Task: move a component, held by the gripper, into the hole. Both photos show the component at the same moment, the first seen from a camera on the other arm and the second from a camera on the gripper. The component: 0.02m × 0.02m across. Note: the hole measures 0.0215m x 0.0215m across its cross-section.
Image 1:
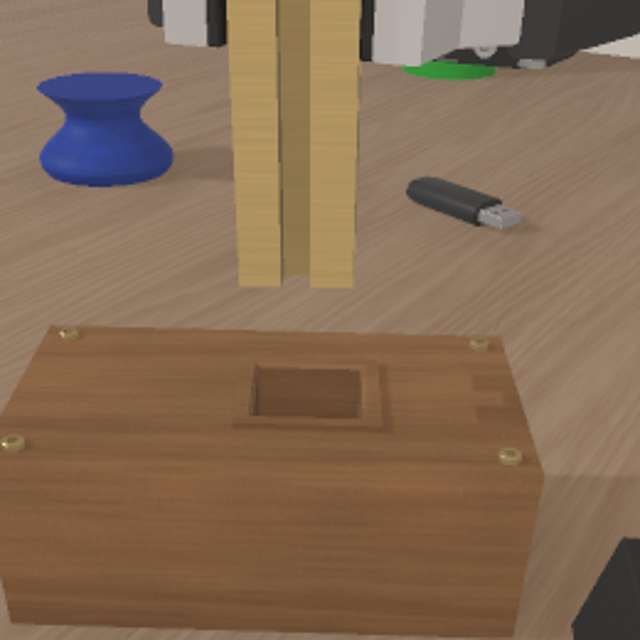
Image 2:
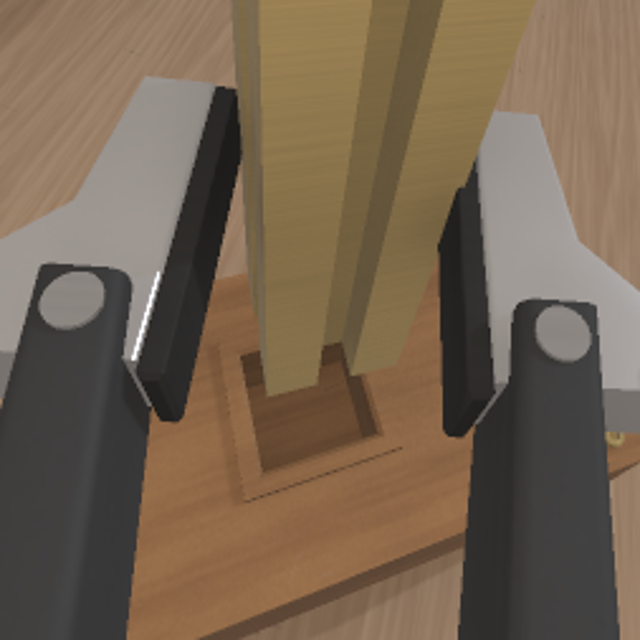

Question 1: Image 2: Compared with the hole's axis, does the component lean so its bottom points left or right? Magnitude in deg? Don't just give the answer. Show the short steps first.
Bottom at (319, 319)
50 mm back along its center line: (346, 110)
If it were straight, that would be at (336, 112)
The difference has a component of 9.8 px right
At about 9.81 px/mm, that's 9.8 / 9.81 = 1.0 mm
Its upper end leans asin(1.0 / 50) = 1° that way, so its bottom points left
So: left, 1°

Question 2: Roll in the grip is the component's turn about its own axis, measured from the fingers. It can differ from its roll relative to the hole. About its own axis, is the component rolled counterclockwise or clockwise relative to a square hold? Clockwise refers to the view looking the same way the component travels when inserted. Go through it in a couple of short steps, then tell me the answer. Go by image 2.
Across its bottom, its midline runs from (257, 332) to (379, 306)
Square in the fingers, that would run from (257, 314) to (381, 323)
So it's rolled about 18° counterclockwise
So: counterclockwise

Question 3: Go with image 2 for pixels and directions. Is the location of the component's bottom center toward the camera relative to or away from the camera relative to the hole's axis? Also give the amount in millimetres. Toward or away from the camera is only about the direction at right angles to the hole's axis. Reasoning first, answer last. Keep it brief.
Image 2: bottom at (319, 319), hole at (307, 392)
Image 1: bottom at (300, 266), hole at (308, 389)
Let g be the gap along the axis, d the offset away from image 2's camera, and s the offset to the right in image 2
s ≈ 1.3 mm
In image 2 it looks 10.9 mm out along the axis: 0.31 g + 0.95 d - 0.02 s = 10.9
In image 1 it looks 22.3 mm out along the axis: 0.88 g - 0.44 d + 0.15 s = 22.3
Solving: g = 26.5 mm, d = 2.8 mm
So: away, 2.8 mm

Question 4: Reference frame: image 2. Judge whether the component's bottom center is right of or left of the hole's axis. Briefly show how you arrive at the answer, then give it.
Bottom at (319, 319), hole at (307, 392)
Gap along the axis ≈ 26.5 mm
Pushed straight in, it lands at (315, 377)
Its miss has a component of 6.8 px right
Scale that way ≈ 5.27 px/mm
Offset = 6.8 / 5.27 = 1.3 mm
So: right
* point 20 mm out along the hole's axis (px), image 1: (311, 294)
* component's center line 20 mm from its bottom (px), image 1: (299, 153)
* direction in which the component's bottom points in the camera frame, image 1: [0.01, 0.80, 0.60]
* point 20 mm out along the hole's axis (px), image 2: (309, 351)
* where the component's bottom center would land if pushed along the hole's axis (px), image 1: (298, 394)

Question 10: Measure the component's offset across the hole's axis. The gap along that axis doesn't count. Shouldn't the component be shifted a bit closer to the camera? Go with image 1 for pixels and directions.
No

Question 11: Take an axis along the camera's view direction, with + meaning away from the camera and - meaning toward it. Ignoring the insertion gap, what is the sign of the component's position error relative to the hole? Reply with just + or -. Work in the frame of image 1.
-
